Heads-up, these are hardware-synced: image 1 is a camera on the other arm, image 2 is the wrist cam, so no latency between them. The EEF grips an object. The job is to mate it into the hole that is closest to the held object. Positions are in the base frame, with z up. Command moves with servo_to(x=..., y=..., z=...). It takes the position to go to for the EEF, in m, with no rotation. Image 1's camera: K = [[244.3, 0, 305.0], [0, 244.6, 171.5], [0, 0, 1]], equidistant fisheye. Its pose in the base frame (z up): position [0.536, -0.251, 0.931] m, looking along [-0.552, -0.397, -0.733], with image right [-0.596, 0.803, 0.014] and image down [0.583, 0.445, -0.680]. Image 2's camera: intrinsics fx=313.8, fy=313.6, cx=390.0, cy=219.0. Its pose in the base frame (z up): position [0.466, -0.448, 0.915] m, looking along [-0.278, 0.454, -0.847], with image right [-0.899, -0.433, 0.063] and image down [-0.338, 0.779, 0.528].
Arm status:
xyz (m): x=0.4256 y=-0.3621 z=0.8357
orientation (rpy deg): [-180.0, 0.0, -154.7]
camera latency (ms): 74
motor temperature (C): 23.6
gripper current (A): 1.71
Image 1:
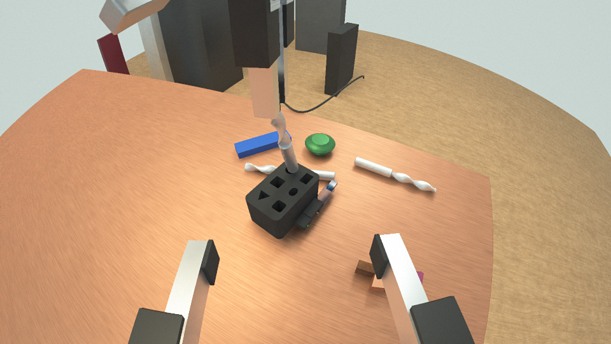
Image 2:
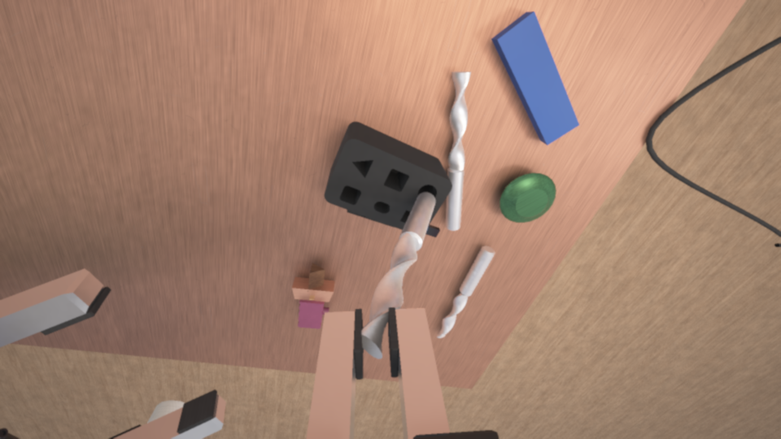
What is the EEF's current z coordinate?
0.8357 m
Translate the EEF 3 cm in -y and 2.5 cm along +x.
servo_to(x=0.4506, y=-0.3921, z=0.8357)
